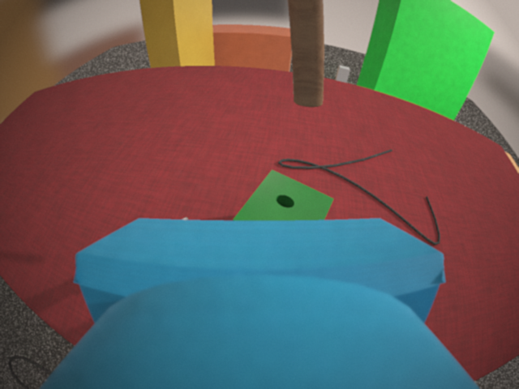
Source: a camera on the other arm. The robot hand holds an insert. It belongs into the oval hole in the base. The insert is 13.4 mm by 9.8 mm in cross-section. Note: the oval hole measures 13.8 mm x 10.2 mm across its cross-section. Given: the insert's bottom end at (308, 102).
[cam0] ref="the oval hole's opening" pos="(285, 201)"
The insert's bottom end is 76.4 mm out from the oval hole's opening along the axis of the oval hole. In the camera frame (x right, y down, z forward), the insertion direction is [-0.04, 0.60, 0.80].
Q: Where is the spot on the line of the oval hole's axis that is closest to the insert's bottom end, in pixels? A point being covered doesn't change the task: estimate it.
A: (306, 102)

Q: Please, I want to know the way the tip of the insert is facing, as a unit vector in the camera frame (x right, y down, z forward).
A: [0.11, 0.66, 0.74]

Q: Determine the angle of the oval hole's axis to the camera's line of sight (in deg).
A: 37°

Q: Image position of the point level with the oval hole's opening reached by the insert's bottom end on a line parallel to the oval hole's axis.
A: (286, 201)

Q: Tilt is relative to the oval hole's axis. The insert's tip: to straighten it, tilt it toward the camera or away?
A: Away, by 2°.

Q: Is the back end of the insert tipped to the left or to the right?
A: left

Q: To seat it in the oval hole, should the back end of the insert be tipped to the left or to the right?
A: right

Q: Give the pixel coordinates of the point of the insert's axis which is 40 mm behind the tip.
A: (306, 14)

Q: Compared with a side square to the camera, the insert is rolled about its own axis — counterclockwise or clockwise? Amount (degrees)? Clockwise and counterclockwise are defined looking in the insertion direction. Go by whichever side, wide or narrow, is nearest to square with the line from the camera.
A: Clockwise, 12°

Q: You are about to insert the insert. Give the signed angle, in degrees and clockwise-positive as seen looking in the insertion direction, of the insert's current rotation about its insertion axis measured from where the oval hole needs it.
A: -8°

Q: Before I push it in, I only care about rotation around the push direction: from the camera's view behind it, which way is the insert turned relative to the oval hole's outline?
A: Counterclockwise
